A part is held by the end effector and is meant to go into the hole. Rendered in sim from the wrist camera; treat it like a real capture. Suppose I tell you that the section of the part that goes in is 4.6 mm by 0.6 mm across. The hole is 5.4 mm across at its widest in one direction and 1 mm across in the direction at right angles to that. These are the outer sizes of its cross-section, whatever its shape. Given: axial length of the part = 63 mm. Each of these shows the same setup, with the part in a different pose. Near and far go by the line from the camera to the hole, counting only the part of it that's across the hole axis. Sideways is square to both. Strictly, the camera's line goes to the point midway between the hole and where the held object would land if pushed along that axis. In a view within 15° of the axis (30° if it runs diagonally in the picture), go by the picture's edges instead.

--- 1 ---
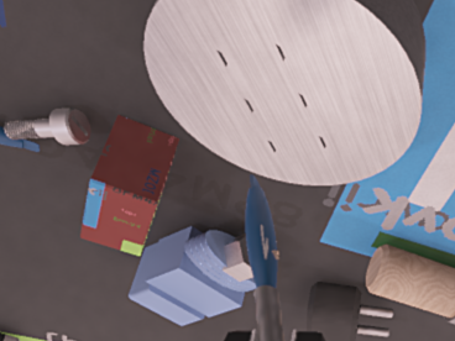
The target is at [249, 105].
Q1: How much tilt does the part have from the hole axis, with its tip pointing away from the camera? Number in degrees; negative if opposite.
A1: 9.4

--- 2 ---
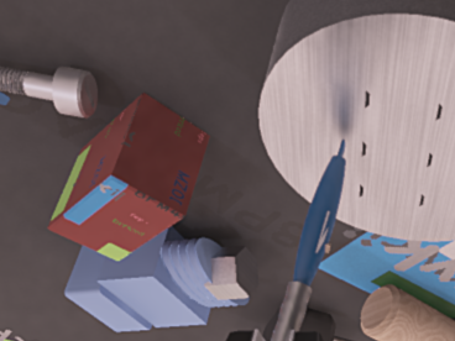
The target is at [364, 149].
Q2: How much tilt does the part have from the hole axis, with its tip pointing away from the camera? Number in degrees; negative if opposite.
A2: -13.9

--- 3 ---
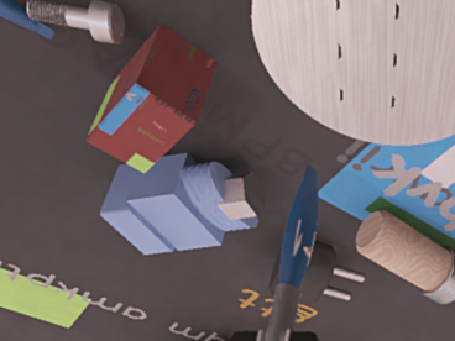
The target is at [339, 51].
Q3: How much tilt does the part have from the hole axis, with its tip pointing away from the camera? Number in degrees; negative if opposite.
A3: 0.0

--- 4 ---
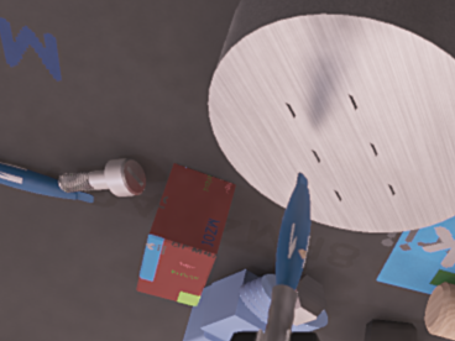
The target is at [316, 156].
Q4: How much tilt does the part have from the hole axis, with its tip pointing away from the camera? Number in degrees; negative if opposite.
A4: 4.0
